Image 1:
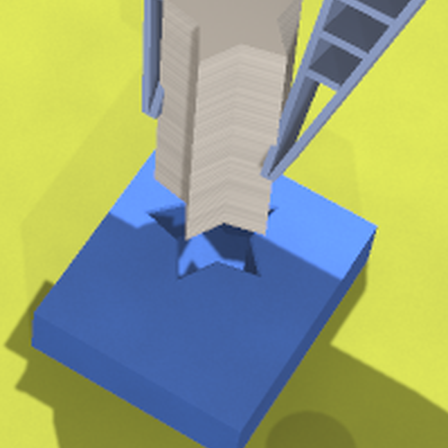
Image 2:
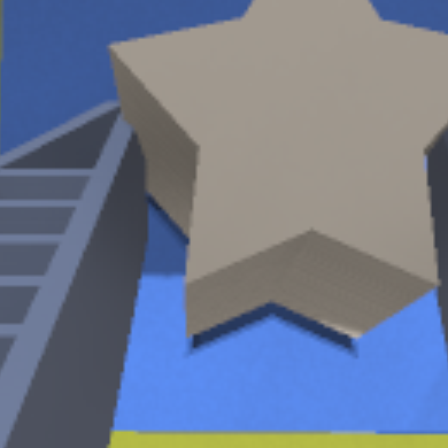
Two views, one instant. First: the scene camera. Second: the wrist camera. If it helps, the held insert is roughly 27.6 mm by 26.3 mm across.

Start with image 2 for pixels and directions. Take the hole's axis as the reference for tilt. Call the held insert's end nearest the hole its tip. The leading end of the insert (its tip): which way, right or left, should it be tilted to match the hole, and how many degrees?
Right, 3°
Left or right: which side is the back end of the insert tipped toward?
Right
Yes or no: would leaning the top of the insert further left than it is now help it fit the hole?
yes
